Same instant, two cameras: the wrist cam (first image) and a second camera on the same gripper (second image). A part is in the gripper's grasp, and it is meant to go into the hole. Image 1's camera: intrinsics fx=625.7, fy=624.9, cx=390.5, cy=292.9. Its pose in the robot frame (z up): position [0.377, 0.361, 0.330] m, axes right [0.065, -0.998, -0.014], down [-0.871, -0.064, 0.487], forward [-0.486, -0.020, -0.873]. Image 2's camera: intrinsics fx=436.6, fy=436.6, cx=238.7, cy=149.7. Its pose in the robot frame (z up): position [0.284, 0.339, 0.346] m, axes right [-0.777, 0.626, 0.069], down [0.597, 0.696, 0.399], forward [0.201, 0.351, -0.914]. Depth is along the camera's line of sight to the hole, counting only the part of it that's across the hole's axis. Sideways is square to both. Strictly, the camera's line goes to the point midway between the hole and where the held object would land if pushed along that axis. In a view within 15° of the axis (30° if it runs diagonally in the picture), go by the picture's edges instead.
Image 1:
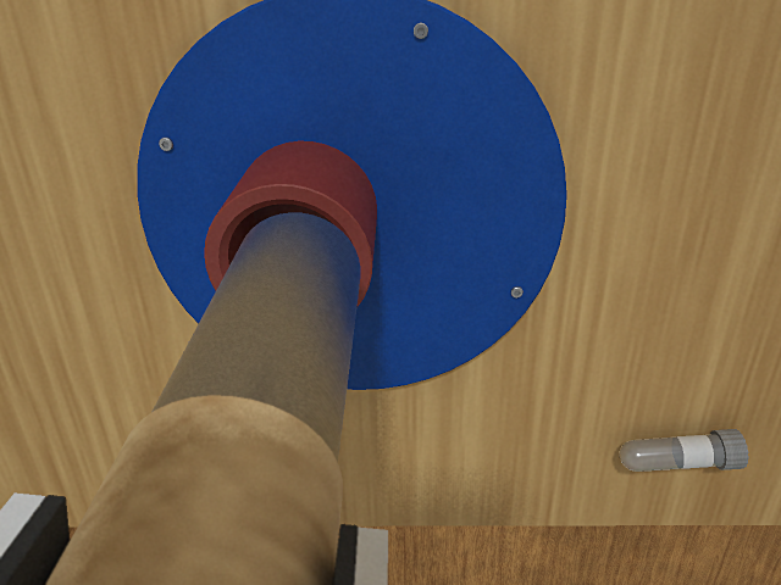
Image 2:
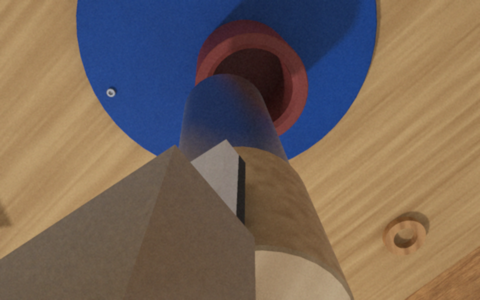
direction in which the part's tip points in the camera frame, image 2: [-0.07, -0.40, 0.91]
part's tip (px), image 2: x=225, y=113
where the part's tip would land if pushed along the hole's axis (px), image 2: x=222, y=95
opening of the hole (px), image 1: x=288, y=264
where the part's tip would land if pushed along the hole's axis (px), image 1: x=311, y=232
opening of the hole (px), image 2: x=252, y=91
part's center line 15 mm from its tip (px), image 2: x=226, y=129
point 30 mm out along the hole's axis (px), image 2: x=260, y=116
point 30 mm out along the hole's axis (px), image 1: x=267, y=324
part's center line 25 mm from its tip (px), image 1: x=280, y=328
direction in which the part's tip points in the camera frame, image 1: [0.01, -0.49, 0.87]
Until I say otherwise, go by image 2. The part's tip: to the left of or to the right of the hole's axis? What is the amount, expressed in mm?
11.5 mm left
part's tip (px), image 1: x=299, y=270
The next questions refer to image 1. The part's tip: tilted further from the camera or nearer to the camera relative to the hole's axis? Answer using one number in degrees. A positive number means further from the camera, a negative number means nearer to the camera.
0
